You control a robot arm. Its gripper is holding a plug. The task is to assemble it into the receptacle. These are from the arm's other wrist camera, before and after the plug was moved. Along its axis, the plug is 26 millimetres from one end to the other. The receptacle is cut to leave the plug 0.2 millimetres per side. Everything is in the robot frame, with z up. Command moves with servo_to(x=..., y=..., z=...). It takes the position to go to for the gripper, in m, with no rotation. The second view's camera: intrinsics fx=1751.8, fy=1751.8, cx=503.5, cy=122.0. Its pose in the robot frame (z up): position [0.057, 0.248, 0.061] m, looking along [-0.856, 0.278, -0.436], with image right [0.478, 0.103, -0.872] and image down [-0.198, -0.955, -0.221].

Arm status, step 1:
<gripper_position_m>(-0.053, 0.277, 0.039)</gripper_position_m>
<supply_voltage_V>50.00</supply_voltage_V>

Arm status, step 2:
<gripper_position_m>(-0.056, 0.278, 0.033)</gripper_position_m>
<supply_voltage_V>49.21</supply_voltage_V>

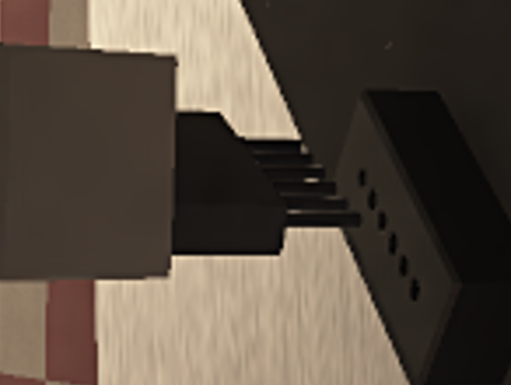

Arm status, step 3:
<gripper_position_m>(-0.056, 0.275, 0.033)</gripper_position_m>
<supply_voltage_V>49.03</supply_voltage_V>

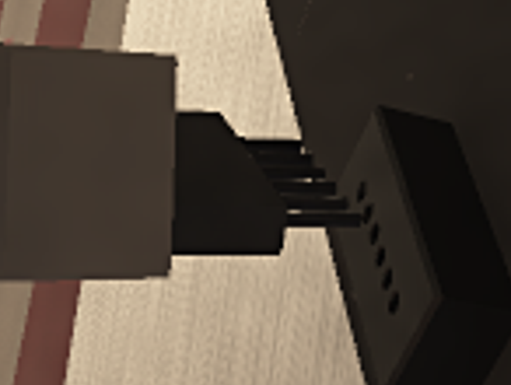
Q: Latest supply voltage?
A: 49.03 V

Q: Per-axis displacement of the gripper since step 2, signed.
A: (0.000, -0.003, 0.000)

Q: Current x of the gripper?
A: -0.056

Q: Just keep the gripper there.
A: servo_to(x=-0.056, y=0.275, z=0.033)
